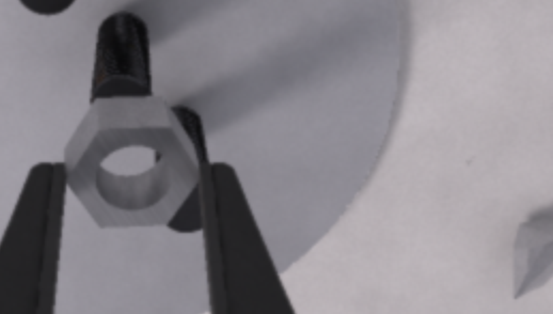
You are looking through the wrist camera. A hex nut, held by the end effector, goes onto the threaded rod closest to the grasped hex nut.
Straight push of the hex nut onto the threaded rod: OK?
Not yet. Swing the hex nut's tail end 5.1° left and 4.5° towards the camera, pivoting on its leading end. Move the hex nut 1.5 mm left. Then slide it straight on.
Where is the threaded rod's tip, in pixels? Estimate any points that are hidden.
(121, 104)
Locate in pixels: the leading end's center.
(128, 145)
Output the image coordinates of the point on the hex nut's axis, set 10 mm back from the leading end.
(134, 178)
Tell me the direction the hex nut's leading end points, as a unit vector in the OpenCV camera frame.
[-0.09, -0.51, 0.85]
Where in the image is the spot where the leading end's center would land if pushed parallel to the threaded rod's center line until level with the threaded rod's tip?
(129, 106)
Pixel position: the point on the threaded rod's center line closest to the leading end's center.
(120, 143)
